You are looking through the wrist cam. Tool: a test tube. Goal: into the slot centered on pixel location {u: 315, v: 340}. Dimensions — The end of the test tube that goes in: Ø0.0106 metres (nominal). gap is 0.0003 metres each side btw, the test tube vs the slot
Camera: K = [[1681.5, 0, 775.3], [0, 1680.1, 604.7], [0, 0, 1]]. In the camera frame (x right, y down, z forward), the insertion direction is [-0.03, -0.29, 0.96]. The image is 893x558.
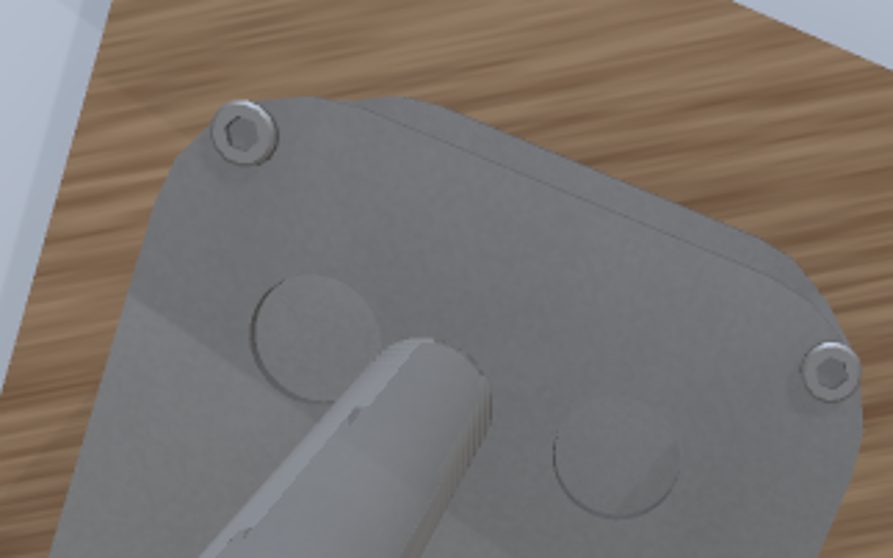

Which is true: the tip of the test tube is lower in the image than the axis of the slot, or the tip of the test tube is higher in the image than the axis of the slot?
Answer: lower

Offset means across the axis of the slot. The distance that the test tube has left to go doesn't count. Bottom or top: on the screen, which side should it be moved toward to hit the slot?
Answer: top

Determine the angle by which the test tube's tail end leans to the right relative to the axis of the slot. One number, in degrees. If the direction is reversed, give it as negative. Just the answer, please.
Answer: -1

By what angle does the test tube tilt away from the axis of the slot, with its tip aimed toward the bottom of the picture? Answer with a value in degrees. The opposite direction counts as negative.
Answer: -5
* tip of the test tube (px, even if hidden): (428, 400)
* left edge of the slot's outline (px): (249, 341)
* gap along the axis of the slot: 12.1 mm
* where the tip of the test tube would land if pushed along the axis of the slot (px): (451, 376)
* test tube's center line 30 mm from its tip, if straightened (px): (349, 481)
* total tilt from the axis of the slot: 6°
